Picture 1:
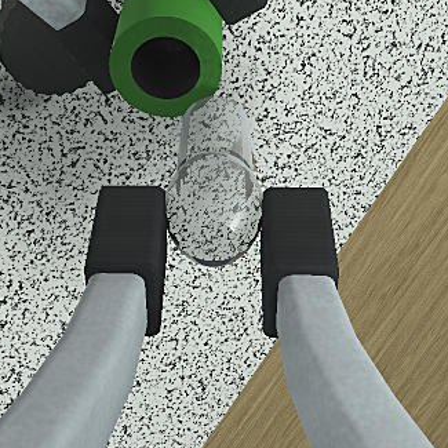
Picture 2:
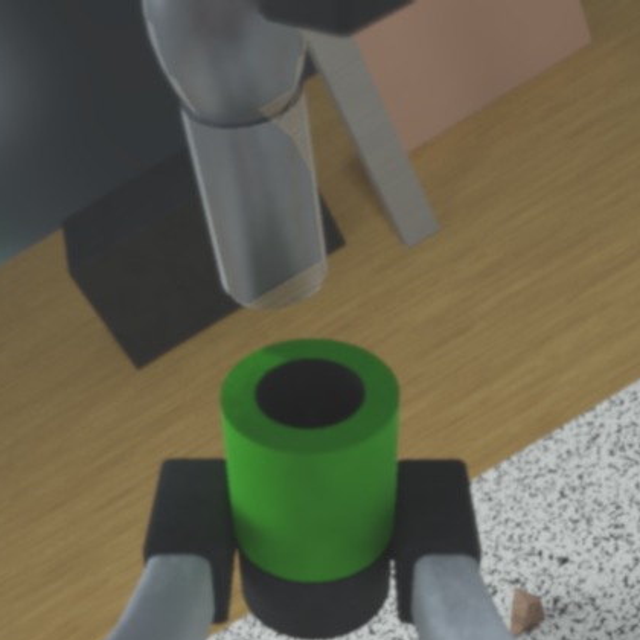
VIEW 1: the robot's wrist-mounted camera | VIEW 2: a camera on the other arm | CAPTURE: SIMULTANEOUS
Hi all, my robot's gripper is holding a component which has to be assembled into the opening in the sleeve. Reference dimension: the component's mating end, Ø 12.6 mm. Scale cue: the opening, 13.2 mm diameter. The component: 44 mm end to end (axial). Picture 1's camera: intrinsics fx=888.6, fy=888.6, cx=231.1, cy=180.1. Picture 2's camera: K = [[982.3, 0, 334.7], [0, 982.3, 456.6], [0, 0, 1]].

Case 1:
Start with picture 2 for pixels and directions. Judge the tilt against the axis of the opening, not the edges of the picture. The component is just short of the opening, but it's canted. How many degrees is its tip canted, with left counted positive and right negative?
-5°
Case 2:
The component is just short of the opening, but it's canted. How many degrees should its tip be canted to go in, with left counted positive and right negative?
+5°
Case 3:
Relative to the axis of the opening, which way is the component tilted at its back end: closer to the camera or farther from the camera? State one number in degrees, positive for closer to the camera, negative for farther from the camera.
+7
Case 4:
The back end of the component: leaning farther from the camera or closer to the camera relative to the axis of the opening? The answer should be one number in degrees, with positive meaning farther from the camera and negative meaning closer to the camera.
-7
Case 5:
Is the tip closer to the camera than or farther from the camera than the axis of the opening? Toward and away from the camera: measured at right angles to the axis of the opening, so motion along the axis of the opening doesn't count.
Farther
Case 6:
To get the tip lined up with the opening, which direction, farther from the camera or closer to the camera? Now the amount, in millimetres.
Closer, 11.6 mm
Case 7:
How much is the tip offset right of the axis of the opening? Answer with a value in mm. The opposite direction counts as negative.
-3.5
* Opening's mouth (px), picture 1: (165, 68)
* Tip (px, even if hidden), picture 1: (215, 126)
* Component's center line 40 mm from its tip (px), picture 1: (213, 230)
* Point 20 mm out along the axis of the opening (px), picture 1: (158, 122)
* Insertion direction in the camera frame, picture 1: [0.00, -0.56, 0.83]
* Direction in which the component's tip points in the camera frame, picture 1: [-0.01, -0.43, 0.90]
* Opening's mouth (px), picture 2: (310, 392)
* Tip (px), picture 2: (275, 275)
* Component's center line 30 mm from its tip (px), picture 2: (231, 36)
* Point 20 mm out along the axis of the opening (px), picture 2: (305, 243)
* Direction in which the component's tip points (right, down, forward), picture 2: [0.09, 0.63, 0.77]
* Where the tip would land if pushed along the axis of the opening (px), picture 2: (278, 334)
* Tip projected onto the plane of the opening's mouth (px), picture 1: (216, 103)
